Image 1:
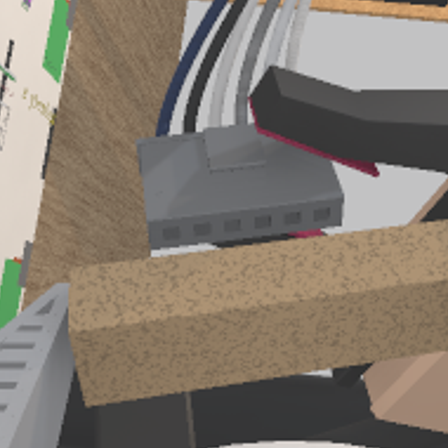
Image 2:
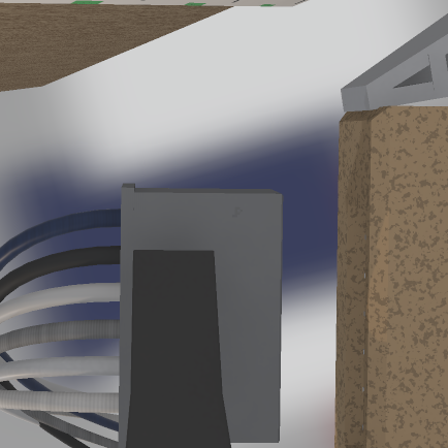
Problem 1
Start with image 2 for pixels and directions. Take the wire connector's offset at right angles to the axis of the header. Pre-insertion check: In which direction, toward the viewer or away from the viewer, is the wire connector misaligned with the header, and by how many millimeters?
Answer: Away from the viewer, 3.2 mm

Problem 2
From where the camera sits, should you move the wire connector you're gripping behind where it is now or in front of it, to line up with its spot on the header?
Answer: In front

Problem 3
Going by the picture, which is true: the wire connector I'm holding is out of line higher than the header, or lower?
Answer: higher

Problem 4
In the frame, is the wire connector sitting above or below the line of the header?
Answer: Above
